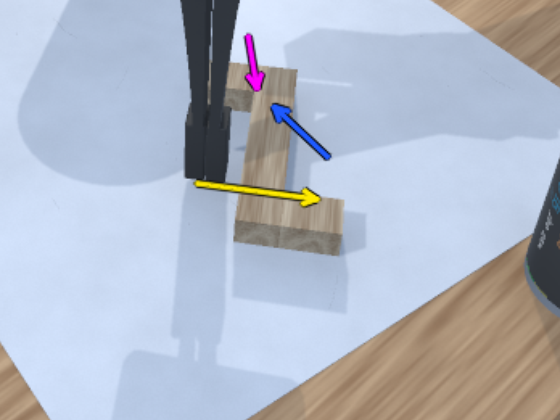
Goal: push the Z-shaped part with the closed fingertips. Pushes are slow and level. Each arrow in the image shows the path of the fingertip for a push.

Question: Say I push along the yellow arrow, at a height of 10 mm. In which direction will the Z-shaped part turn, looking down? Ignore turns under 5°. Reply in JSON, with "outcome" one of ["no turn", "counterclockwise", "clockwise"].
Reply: {"outcome": "counterclockwise"}

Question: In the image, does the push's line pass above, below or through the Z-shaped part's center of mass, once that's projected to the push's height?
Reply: Below it

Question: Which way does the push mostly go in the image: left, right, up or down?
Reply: right
